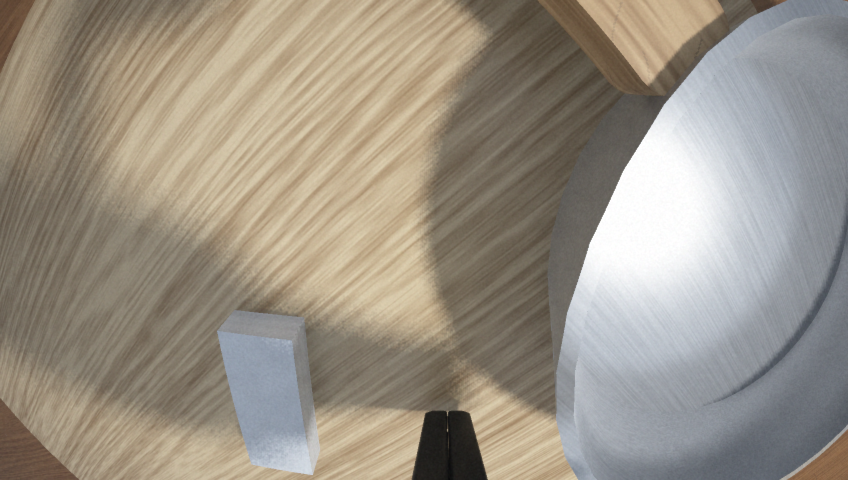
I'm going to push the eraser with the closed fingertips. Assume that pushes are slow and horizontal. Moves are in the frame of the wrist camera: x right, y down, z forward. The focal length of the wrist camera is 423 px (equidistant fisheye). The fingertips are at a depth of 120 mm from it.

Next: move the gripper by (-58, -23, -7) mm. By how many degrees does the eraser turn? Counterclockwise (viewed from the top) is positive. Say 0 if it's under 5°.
38
